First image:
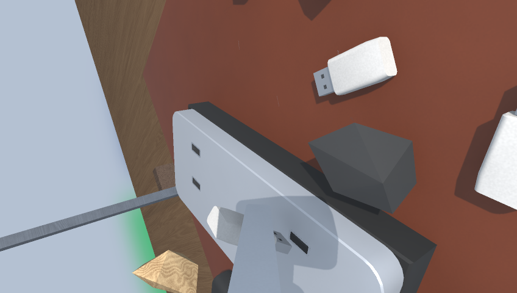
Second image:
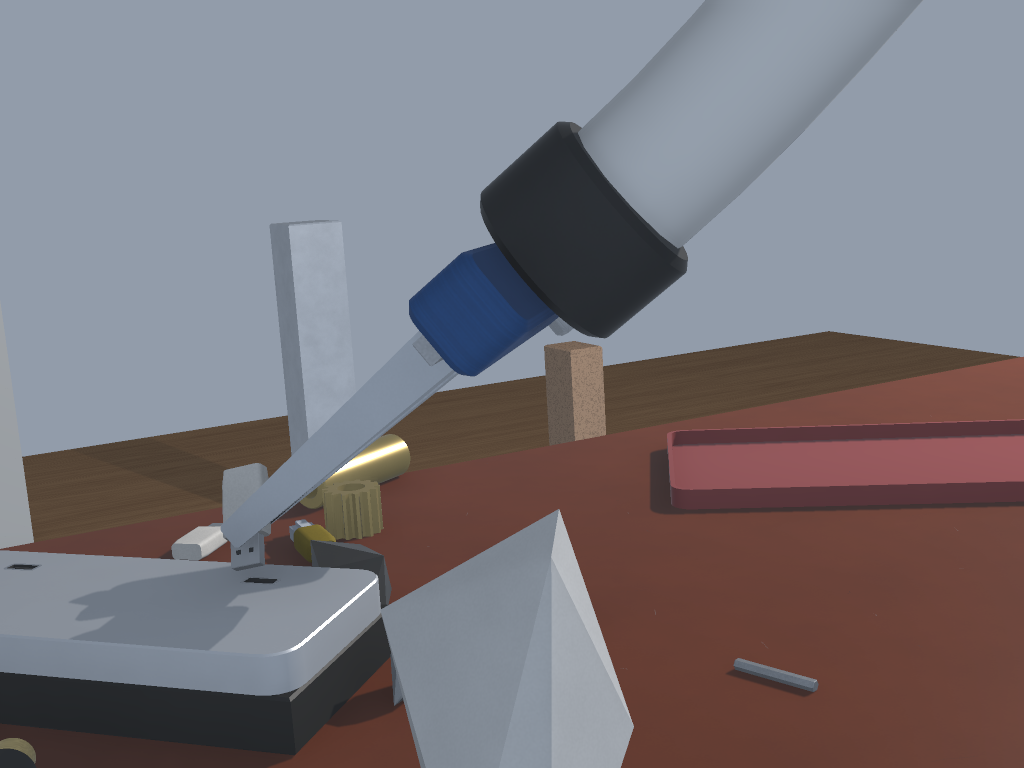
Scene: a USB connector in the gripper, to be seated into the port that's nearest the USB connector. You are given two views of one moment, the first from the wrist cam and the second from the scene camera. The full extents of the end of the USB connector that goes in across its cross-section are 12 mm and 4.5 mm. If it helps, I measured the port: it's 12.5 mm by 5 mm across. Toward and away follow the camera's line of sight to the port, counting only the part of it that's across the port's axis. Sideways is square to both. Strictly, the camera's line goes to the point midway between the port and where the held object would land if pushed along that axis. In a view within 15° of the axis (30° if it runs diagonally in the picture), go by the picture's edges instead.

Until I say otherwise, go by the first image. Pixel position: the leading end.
(284, 243)
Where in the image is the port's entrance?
(298, 242)
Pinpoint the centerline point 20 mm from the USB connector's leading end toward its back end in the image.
(251, 233)
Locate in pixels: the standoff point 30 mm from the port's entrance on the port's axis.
(247, 269)
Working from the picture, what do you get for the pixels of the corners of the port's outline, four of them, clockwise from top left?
(290, 230), (308, 246), (307, 254), (289, 238)
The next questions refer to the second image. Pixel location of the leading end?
(248, 567)
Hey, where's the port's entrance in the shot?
(260, 580)
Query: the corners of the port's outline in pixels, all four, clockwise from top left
(243, 582), (249, 577), (278, 579), (272, 583)
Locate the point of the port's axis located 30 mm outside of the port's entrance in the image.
(253, 504)
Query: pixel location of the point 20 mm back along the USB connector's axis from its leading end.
(246, 516)
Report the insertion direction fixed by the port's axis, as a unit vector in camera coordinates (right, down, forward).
[0.06, 0.98, 0.18]
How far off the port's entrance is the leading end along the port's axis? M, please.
0.0056 m
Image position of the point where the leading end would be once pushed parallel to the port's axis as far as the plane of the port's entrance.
(249, 581)
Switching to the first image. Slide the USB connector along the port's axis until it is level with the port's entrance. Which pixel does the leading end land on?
(292, 239)
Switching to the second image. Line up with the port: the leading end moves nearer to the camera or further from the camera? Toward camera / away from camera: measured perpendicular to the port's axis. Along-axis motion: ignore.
nearer
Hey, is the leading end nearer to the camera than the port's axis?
no
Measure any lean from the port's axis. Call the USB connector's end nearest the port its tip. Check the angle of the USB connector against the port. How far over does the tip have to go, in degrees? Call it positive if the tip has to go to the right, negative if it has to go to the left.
+4°
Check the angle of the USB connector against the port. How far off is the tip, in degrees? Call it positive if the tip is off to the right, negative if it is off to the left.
-4°
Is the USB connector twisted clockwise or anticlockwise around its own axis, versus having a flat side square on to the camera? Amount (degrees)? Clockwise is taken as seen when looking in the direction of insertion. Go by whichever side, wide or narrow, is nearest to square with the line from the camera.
28 degrees clockwise
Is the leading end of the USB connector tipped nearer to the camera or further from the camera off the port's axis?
nearer
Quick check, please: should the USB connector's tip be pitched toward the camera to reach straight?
No
